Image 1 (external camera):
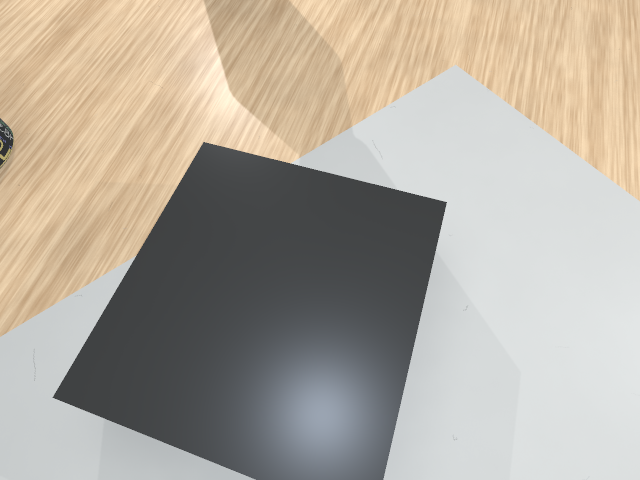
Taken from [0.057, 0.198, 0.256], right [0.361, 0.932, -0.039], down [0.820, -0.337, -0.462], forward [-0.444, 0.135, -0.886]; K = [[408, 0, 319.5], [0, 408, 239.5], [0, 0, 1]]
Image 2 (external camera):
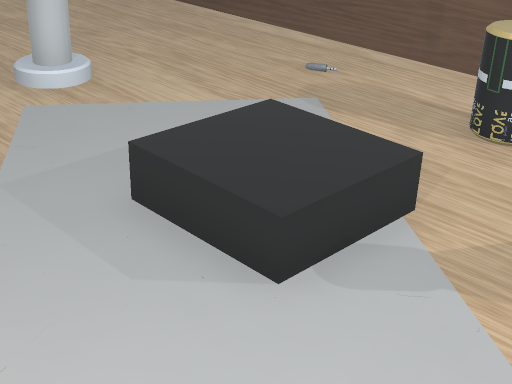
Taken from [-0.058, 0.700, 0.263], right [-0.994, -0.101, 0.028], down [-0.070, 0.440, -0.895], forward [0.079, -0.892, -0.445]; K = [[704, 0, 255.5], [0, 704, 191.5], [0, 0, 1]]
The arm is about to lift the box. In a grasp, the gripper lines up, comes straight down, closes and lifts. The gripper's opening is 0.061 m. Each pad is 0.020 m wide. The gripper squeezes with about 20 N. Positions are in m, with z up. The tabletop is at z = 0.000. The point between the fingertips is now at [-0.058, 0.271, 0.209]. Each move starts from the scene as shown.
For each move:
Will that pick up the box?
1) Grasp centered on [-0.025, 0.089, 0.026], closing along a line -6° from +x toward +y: No.
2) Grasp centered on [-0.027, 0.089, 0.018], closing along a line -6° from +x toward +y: No.
